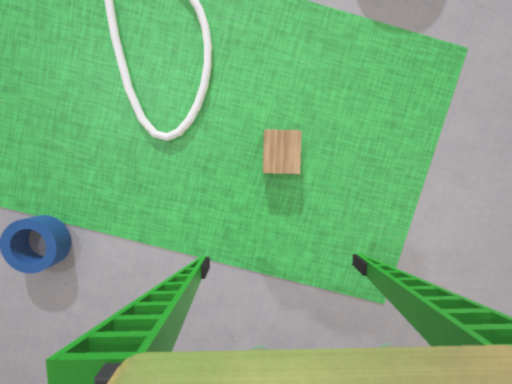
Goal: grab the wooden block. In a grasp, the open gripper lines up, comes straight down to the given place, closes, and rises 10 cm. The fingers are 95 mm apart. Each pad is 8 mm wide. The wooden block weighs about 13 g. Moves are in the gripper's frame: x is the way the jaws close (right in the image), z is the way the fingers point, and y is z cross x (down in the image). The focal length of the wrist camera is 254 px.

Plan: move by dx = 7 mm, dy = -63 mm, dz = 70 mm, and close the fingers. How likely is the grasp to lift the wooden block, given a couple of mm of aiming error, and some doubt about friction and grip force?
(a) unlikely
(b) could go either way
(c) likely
c

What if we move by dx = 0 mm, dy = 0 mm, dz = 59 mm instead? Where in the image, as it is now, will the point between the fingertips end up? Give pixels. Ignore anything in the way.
(274, 236)

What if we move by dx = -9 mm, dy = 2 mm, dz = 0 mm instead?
(267, 263)

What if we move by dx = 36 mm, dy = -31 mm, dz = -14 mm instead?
(343, 217)

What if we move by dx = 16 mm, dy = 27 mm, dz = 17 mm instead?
(300, 287)
